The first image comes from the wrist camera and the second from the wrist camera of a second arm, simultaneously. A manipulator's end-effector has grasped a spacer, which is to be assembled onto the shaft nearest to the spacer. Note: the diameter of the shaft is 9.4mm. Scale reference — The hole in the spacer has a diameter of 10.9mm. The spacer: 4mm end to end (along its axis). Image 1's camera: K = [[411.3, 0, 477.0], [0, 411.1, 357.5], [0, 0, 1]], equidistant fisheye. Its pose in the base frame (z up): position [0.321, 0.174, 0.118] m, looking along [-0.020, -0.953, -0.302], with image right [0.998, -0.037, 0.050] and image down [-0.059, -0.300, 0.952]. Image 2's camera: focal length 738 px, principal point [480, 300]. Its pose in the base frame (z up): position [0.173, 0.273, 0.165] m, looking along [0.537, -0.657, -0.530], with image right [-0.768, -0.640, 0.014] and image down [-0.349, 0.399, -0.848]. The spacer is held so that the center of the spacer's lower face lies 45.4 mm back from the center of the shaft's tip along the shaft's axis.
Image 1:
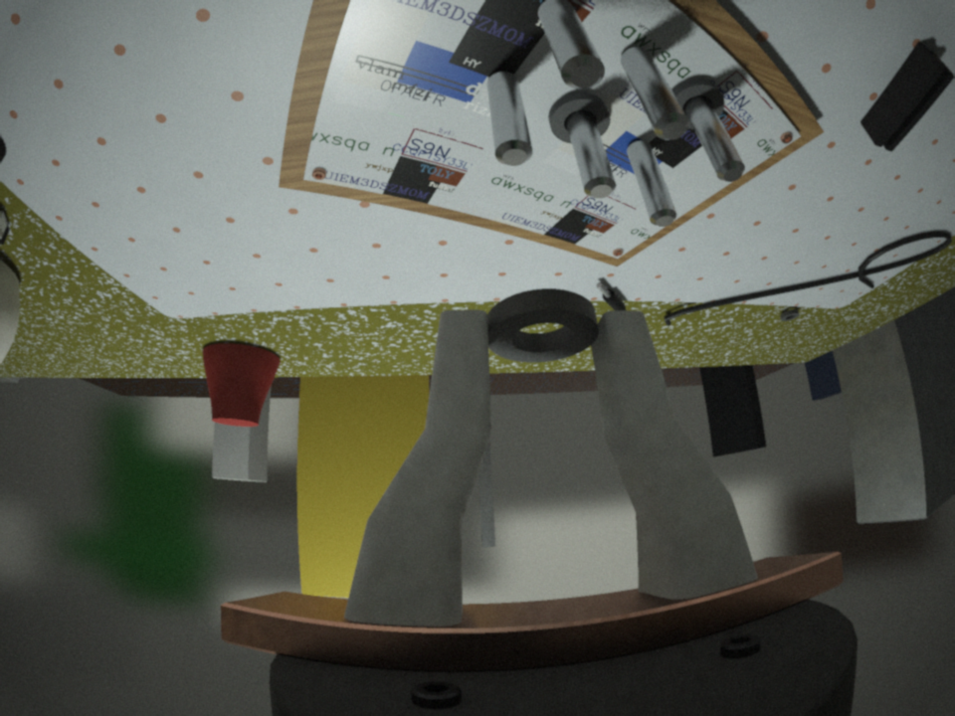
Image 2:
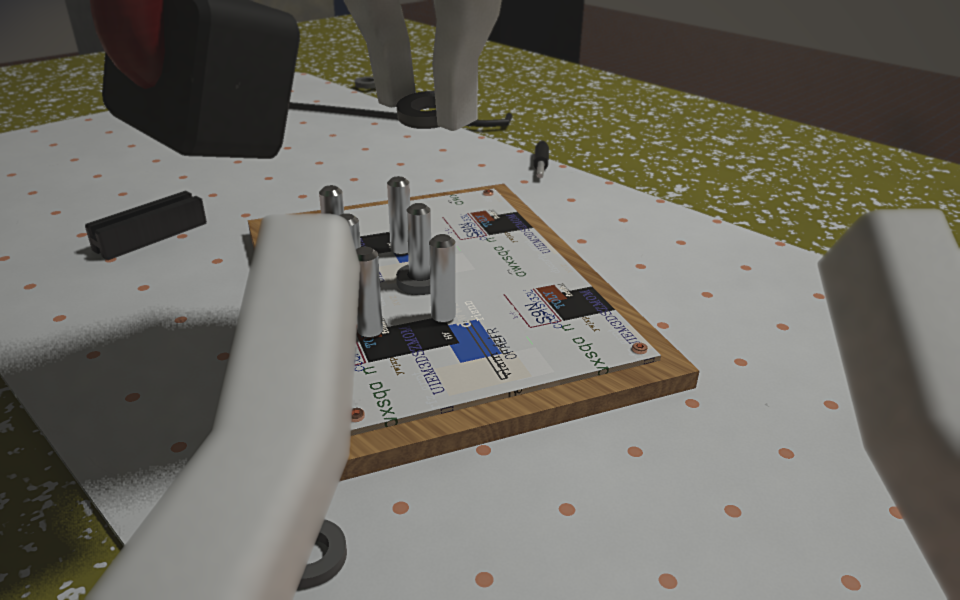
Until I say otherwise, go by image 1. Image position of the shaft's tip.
[514, 157]

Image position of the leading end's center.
[540, 318]

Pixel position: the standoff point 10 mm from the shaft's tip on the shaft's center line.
[518, 187]

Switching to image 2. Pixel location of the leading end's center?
[428, 115]

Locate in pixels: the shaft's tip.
[442, 237]

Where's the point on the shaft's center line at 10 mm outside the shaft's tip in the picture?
[441, 212]

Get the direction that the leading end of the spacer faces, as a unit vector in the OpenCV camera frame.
[0.05, 0.78, 0.62]

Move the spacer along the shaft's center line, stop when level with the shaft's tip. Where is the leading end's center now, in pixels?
[431, 242]

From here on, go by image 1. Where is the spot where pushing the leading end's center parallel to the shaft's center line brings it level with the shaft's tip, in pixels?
[516, 142]

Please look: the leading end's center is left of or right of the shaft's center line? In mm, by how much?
Right, 1 mm

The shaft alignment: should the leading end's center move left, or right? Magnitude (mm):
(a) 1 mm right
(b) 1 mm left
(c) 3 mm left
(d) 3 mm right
b

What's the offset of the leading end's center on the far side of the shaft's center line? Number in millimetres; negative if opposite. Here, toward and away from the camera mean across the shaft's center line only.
-5

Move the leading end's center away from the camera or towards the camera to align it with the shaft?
Away

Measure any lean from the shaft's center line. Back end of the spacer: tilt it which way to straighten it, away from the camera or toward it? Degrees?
Away from the camera, 8°

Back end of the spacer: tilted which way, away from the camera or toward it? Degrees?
Toward the camera, 8°

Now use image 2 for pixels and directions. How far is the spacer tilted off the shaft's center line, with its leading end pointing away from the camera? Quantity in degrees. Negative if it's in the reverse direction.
6

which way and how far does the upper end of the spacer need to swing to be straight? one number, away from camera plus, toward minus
+6°

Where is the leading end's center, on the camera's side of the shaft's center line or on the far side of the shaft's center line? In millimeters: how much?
Camera's side, 4 mm

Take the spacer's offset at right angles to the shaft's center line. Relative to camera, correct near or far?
Far
